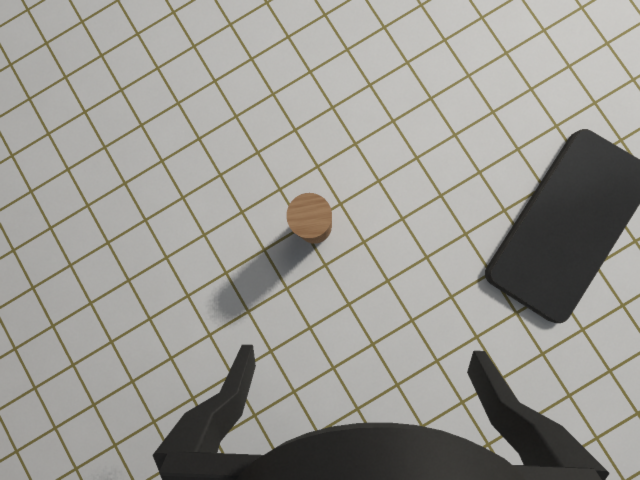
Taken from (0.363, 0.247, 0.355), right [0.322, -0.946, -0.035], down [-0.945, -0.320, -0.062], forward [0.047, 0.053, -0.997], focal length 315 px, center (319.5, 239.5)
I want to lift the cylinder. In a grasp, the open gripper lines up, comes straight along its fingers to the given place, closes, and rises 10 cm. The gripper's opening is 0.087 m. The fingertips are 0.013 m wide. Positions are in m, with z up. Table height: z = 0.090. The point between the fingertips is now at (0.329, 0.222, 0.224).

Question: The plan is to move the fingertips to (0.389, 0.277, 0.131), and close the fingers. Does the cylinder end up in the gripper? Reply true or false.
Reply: true

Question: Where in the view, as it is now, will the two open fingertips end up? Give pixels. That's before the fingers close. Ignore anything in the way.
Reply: (242, 210) and (363, 211)

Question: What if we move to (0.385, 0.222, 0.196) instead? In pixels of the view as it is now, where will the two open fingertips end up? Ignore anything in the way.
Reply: (304, 232) and (479, 234)

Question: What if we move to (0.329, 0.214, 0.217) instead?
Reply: (276, 357) and (481, 363)

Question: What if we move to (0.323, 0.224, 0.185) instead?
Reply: (265, 342) and (431, 346)

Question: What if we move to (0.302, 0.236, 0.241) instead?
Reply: (180, 429) and (427, 438)
